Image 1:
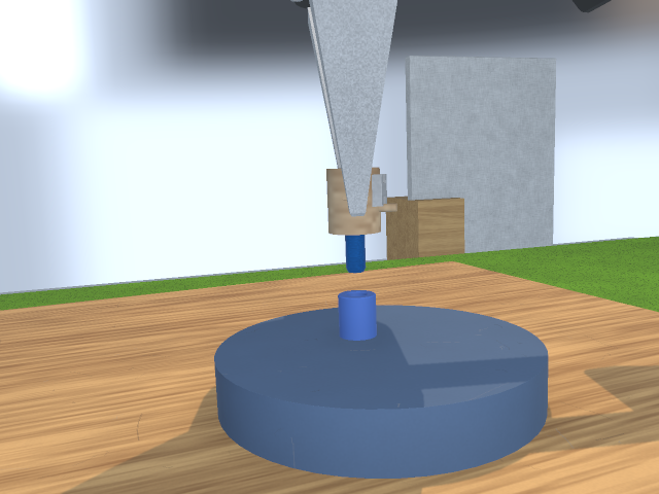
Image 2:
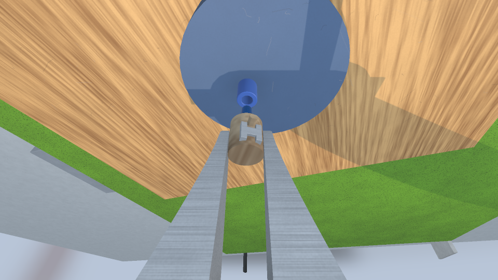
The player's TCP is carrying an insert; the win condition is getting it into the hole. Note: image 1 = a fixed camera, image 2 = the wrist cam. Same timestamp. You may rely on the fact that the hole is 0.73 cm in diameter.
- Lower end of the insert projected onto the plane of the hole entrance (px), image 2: [247, 100]
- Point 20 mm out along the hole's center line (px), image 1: [355, 239]
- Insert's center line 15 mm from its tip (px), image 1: [354, 230]
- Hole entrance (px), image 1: [356, 293]
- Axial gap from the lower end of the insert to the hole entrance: 8 mm
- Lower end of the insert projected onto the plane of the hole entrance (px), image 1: [356, 293]
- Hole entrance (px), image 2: [247, 100]

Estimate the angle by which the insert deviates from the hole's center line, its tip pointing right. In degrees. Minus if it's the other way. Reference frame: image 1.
0
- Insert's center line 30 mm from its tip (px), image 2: [245, 145]
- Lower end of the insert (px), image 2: [246, 108]
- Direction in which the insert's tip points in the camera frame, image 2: [0.00, -0.77, 0.64]
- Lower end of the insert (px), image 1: [356, 271]

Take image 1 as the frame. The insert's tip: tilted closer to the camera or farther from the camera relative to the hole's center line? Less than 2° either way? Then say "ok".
ok

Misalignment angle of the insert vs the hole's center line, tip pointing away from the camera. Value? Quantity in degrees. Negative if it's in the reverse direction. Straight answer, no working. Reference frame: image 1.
0
